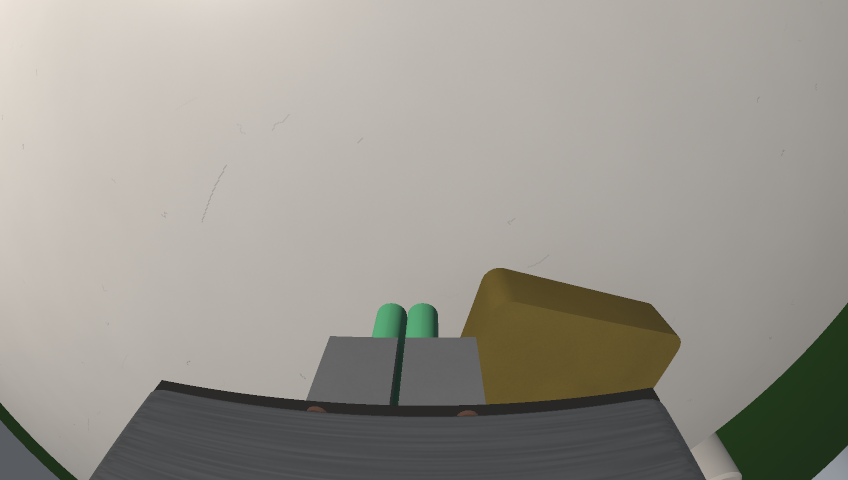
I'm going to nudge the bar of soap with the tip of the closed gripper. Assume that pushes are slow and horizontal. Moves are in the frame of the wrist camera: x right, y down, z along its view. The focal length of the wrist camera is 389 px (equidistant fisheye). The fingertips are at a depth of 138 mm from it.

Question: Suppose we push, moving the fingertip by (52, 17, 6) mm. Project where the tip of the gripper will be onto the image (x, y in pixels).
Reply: (542, 354)

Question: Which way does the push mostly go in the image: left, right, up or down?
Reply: right

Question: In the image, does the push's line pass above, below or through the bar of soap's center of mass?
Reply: Through it

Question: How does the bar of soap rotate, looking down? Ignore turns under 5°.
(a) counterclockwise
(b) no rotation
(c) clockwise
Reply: b

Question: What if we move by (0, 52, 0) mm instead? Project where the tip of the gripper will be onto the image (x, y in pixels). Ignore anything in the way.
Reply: (408, 443)

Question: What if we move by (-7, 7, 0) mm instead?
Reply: (388, 335)
